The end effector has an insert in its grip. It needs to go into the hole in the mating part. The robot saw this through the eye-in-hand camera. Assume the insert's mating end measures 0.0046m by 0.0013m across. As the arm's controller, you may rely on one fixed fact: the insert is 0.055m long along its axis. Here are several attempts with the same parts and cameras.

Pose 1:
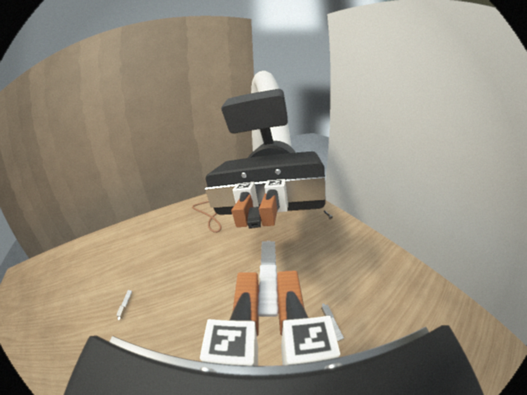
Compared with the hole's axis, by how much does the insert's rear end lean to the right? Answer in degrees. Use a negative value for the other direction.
-2
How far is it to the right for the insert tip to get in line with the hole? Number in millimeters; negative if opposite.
-10
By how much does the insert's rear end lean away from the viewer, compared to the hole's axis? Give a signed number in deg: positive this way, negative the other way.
+1

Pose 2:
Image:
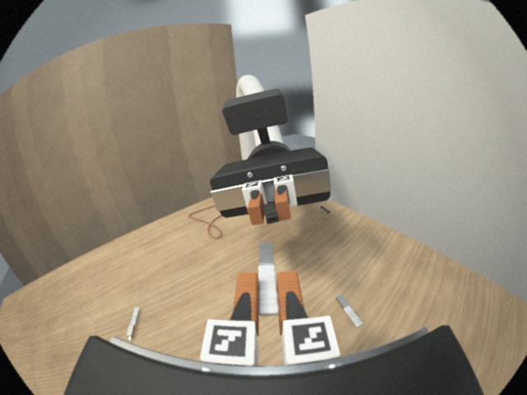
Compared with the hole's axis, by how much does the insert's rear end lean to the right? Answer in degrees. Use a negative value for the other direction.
-5
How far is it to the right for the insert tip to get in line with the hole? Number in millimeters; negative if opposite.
+9

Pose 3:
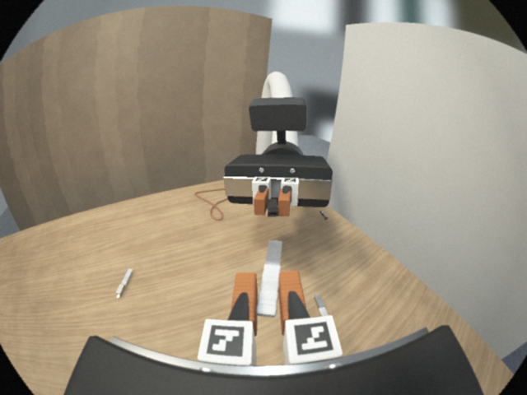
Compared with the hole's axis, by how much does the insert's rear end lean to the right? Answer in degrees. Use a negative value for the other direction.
-8
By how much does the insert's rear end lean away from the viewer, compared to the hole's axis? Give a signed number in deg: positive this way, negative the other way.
0

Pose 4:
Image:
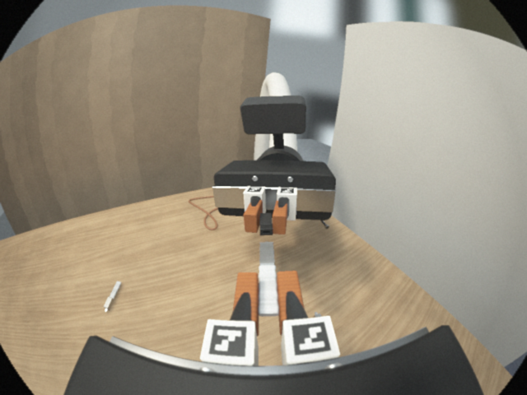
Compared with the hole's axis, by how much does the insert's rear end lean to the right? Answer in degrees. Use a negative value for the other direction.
0
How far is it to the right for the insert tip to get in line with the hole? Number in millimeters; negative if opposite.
0
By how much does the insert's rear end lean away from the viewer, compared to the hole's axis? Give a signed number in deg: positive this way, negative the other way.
0

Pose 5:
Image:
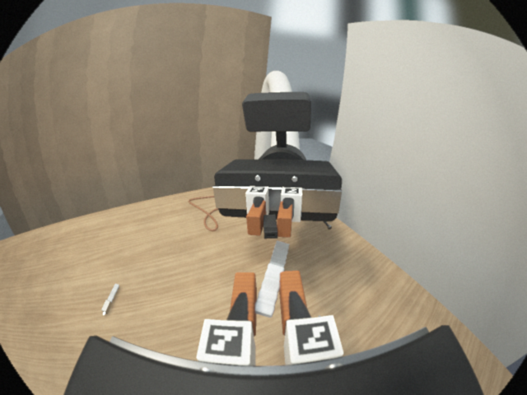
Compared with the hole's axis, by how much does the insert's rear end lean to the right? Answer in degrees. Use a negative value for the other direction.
-14
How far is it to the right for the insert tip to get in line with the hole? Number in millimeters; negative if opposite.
-7

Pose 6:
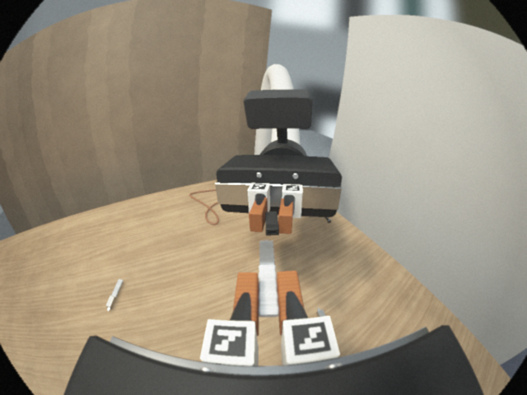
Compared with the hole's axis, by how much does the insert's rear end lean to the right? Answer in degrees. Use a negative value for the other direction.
0
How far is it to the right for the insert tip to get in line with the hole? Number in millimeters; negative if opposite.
+4
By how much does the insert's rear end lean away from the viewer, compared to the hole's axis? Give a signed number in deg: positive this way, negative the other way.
0

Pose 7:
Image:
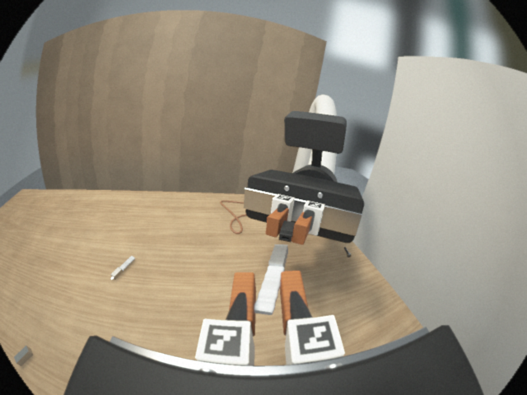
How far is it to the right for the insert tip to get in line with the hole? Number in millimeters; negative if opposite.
0
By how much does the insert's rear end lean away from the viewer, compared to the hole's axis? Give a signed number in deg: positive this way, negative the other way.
+3

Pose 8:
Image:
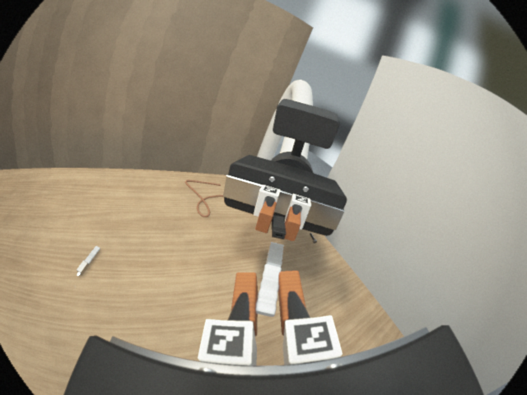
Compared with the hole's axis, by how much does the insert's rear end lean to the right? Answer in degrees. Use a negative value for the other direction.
-7
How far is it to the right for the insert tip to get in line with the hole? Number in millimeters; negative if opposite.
+2
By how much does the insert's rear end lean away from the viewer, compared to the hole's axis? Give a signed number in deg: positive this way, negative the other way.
-2
